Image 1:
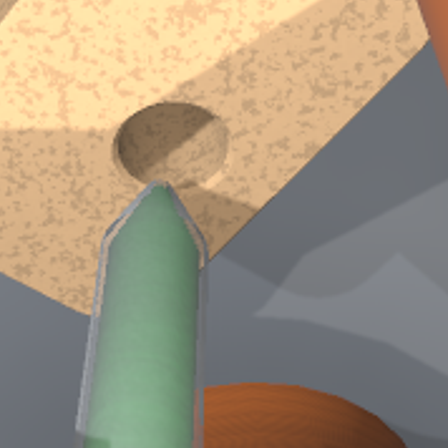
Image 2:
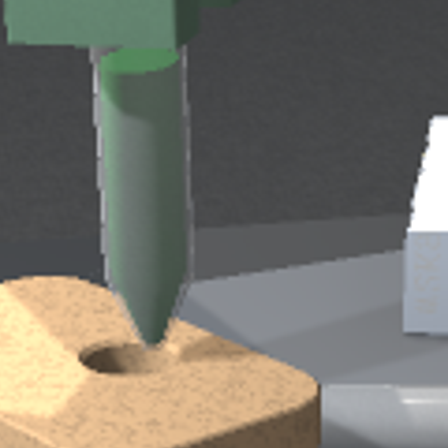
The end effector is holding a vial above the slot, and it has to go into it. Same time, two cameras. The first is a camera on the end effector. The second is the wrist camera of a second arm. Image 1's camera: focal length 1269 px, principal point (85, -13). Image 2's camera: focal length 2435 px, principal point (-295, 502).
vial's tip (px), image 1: (159, 189)
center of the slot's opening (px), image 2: (130, 356)
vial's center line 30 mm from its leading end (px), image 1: (143, 386)
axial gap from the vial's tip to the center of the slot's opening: 2.4 mm
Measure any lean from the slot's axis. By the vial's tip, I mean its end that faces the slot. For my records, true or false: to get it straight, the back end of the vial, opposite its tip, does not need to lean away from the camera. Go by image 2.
False
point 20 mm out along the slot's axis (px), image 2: (128, 219)
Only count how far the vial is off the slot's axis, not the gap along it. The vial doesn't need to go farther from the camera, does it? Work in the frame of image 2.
Yes, it does.
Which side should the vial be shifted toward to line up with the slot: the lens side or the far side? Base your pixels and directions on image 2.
the far side
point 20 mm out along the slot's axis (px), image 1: (180, 271)
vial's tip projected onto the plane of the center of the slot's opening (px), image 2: (153, 362)
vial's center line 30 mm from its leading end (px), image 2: (142, 141)
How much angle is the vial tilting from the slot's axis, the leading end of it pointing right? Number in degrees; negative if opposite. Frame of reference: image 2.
2
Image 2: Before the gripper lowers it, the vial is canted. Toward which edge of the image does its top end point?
Left
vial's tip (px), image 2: (152, 346)
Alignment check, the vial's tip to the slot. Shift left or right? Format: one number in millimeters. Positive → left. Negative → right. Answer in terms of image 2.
3.1
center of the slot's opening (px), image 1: (173, 151)
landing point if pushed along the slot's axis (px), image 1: (159, 176)
